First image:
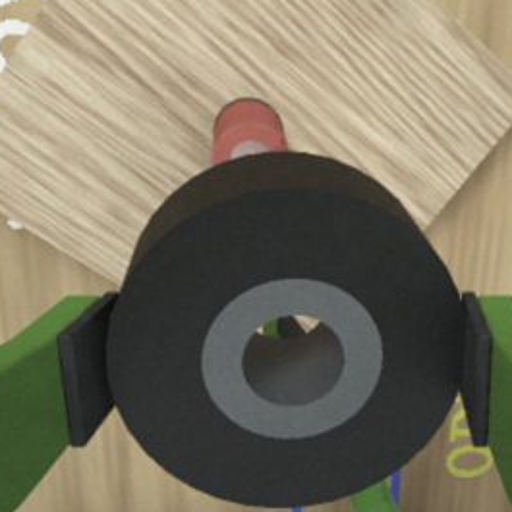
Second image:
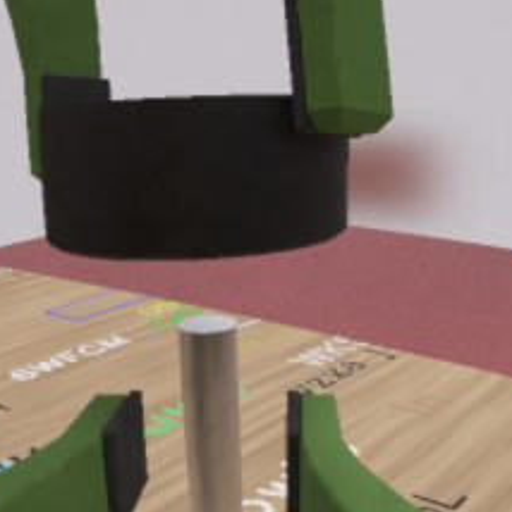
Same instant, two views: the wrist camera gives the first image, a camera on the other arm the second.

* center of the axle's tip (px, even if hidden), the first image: (258, 233)
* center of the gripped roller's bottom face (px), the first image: (284, 300)
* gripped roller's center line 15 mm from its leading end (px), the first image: (291, 348)
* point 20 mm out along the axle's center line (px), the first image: (263, 281)
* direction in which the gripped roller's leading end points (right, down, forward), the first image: [-0.16, -0.40, 0.90]
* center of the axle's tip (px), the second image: (207, 323)
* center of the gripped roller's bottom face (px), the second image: (196, 229)
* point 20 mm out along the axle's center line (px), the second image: (202, 193)
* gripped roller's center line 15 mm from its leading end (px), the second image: (193, 122)
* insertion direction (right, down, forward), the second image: [0.00, 0.92, 0.40]
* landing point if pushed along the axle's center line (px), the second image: (201, 335)
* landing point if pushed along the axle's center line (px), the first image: (278, 261)

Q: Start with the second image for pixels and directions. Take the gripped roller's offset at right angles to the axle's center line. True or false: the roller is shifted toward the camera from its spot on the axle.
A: True

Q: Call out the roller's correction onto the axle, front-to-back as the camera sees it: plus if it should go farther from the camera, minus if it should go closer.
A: +5.4 mm

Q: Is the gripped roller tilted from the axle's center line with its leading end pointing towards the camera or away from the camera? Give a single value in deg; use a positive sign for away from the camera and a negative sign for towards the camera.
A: 0

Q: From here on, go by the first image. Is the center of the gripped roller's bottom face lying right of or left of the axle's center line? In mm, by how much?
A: right, 2.4 mm
